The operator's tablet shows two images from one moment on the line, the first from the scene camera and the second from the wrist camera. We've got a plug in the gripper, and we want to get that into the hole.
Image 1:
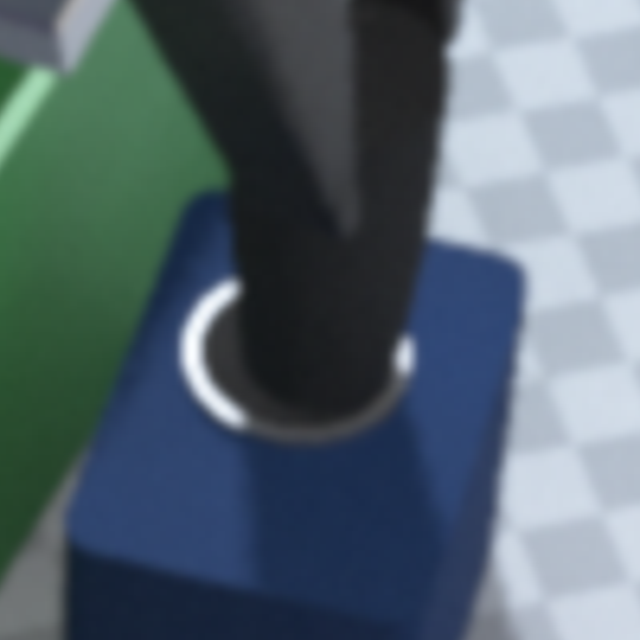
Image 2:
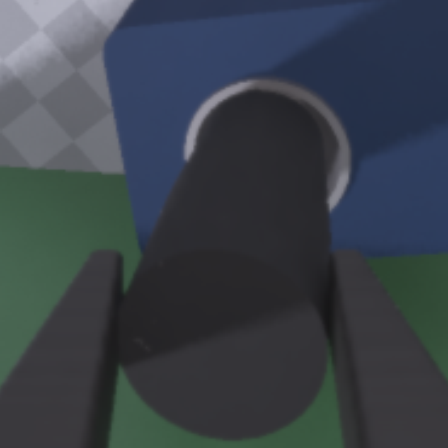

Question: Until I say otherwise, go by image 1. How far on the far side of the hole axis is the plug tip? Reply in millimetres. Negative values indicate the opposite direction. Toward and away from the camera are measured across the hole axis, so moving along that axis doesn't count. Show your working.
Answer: Image 1: leading end at (319, 352), hole at (297, 353)
Image 2: leading end at (264, 146), hole at (266, 158)
Let g be the gap along the axis, d the offset away from image 1's camera, and s the offset to the right in image 1
s ≈ 2.3 mm
In image 1 it looks 0.3 mm out along the axis: 0.65 g + 0.76 d = 0.3
In image 2 it looks -0.7 mm across the axis (right is positive): -0.86 d - 0.52 s = -0.7
Solving: g = 1.1 mm, d = -0.6 mm
Answer: -0.6

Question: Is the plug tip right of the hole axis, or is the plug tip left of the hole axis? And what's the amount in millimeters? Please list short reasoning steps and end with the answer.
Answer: Leading end at (319, 352), hole at (297, 353)
Gap along the axis ≈ 1.1 mm
Pushed straight in, it lands at (319, 358)
Its miss has a component of 21.8 px right
Scale that way ≈ 9.43 px/mm
Offset = 21.8 / 9.43 = 2.3 mm
Answer: right, 2.3 mm

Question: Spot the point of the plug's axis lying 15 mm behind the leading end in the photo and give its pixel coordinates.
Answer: (326, 256)

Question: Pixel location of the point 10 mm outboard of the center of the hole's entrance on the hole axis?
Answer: (302, 290)

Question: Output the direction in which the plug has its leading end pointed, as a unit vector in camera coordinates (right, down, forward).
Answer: [-0.07, 0.62, 0.78]

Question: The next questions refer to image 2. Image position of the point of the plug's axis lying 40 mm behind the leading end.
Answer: (223, 329)

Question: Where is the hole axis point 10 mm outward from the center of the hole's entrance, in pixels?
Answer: (259, 194)

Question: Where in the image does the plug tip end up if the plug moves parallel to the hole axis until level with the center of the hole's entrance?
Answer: (265, 142)

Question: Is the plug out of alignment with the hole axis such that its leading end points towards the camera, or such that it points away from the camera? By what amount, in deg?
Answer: 0 degrees
